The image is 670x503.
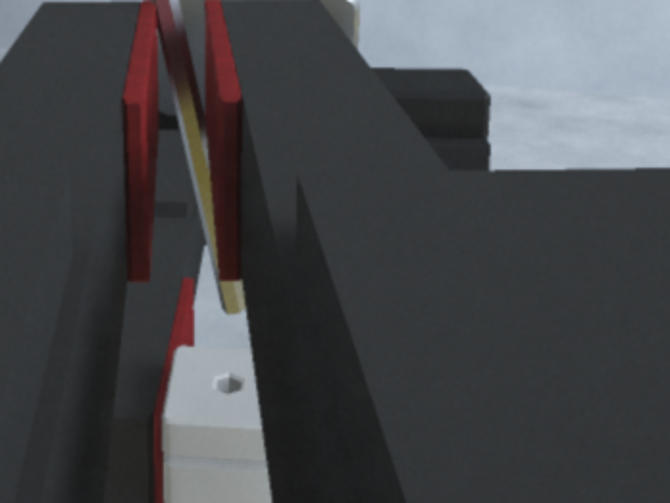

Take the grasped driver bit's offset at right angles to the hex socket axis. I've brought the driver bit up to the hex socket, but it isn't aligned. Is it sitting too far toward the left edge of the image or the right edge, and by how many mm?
The right edge, 0.9 mm
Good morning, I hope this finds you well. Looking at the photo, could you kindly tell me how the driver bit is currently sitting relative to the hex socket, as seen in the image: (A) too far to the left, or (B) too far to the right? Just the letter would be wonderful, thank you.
B
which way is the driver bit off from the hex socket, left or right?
right
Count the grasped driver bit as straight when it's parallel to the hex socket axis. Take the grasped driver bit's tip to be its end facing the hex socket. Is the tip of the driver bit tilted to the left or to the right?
The tip is tilted to the right.
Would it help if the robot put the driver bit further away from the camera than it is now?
No
